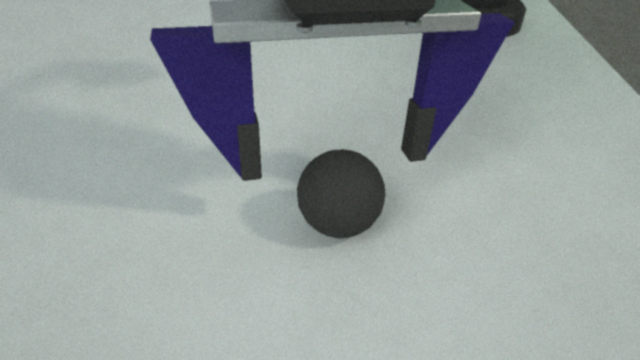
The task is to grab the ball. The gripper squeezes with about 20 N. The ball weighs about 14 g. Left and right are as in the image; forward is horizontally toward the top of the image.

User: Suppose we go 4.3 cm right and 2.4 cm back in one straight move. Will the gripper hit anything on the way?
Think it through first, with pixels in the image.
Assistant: Path of the gripper's tip: [335, 163] to [454, 202]
Height above the table: 2.5 cm to 2.5 cm
After 2.1 cm, a finger hits the ball at [303, 181].
Answer: Yes.
